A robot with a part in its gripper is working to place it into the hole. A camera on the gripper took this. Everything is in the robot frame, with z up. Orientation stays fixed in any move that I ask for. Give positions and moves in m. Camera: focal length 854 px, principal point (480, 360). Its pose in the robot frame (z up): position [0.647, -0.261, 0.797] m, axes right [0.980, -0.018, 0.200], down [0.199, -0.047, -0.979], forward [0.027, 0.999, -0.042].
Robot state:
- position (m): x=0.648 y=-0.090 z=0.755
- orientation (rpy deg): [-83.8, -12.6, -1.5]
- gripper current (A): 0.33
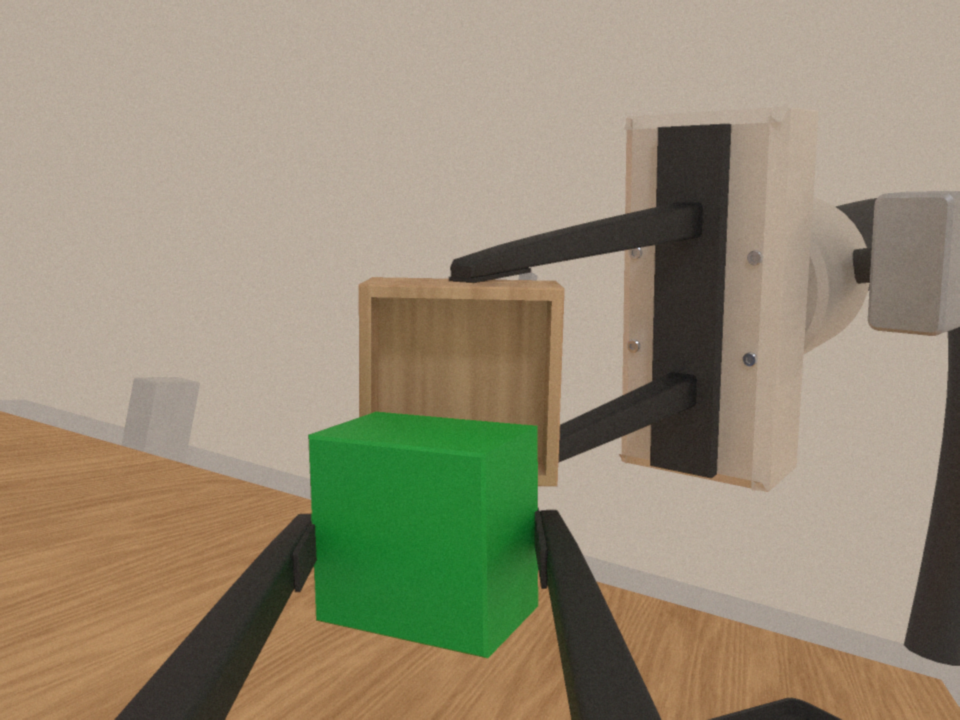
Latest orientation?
[-83.8, -12.6, -1.5]
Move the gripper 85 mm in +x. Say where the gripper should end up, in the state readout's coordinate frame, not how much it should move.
x=0.733 y=-0.090 z=0.755
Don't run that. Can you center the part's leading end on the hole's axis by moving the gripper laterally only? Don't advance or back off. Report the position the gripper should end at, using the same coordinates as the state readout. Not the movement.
x=0.644 y=-0.093 z=0.778
